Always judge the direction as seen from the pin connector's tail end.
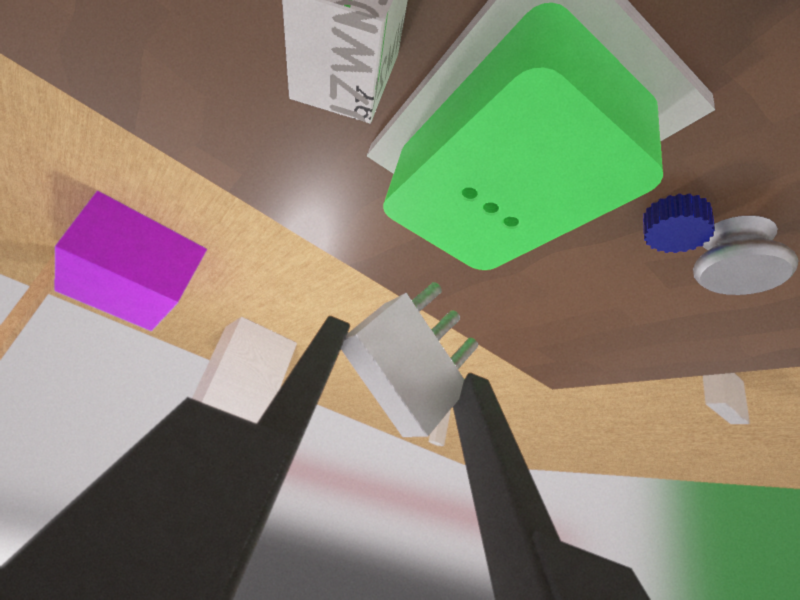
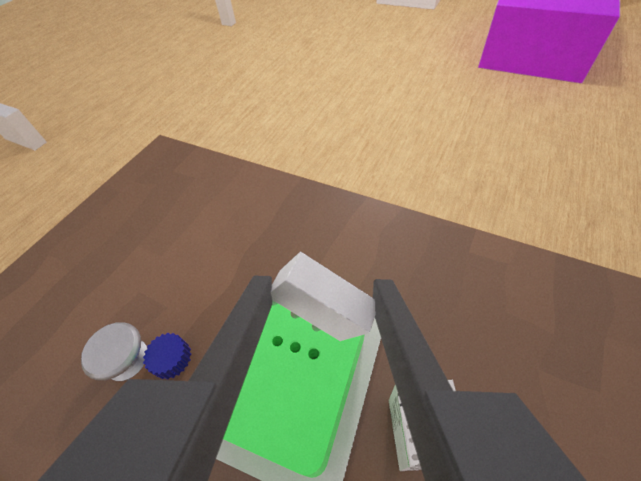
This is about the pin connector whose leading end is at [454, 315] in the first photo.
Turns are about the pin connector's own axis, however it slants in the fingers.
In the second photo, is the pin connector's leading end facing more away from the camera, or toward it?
Away
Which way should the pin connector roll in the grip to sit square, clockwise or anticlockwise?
Anticlockwise
